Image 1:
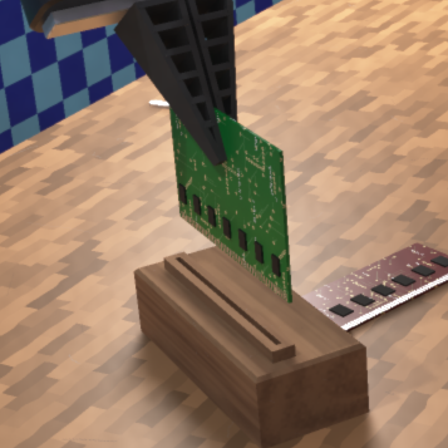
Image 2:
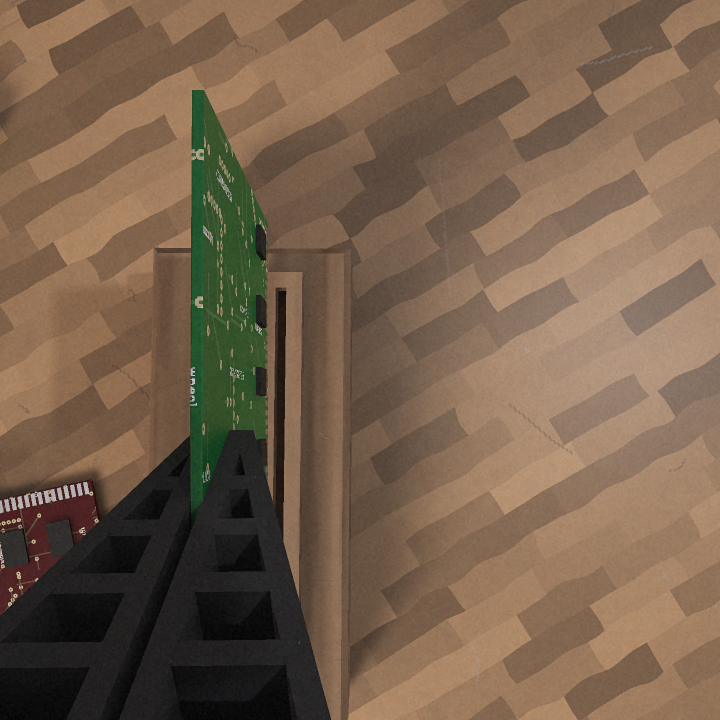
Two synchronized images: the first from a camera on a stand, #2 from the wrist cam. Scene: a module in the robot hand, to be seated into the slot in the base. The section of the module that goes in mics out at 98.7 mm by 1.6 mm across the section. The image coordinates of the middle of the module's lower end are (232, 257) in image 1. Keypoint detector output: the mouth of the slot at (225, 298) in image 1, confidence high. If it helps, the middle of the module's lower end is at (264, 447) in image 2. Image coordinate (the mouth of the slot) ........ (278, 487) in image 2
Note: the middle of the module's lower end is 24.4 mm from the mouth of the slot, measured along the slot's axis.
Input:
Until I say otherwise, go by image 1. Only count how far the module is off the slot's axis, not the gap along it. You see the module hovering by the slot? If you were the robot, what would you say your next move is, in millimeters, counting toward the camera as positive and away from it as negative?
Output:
-10 mm

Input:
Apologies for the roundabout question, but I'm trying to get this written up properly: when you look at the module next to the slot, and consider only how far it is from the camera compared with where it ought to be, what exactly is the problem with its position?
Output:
It's too close to the camera

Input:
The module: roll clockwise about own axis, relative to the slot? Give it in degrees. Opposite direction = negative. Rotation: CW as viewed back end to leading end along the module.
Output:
-1.1

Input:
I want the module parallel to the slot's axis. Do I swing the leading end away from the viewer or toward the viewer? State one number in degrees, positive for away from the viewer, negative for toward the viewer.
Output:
-1.3

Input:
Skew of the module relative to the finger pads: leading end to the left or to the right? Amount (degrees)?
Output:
0.2° right
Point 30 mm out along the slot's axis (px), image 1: (219, 236)
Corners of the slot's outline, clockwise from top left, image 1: (176, 259), (181, 258), (280, 341), (274, 343)
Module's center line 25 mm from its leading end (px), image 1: (228, 203)
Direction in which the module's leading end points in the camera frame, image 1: [0.06, 0.88, 0.47]
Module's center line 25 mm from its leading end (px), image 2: (246, 452)
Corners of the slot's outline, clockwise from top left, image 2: (275, 293), (286, 293), (281, 686), (270, 686)
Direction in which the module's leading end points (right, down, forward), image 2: [0.00, 0.08, 1.00]
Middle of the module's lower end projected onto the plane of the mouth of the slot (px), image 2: (277, 441)
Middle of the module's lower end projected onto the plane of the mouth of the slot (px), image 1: (237, 307)

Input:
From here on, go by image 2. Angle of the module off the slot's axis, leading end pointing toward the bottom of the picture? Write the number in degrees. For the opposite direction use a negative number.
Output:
1.4
